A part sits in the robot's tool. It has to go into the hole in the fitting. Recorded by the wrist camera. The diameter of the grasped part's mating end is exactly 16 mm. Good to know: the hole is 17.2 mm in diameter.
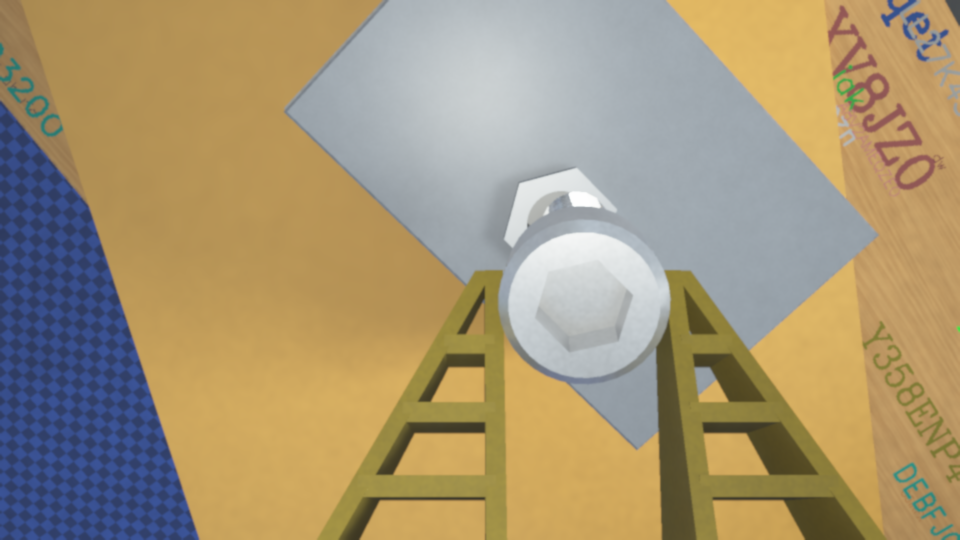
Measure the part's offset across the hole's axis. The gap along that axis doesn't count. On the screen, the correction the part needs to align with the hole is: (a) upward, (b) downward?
(b) downward
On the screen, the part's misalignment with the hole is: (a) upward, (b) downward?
(a) upward
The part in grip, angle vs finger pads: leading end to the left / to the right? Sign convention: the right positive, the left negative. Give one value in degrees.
+6.0
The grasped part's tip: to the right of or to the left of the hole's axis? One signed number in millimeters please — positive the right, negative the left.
+1.6
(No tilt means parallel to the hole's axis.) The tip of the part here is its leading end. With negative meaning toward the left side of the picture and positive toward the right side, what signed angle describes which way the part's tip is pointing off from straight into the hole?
+6.0°
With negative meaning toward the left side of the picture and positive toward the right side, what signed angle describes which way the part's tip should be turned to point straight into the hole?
-6.0°
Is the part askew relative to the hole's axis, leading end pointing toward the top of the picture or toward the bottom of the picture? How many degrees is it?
0.1 degrees down
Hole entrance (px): (560, 224)
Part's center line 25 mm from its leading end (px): (577, 245)
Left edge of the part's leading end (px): (544, 224)
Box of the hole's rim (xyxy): [527, 191, 593, 256]
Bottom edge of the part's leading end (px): (574, 255)
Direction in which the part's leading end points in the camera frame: [0.10, -0.22, 0.97]
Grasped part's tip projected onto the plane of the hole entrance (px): (566, 212)
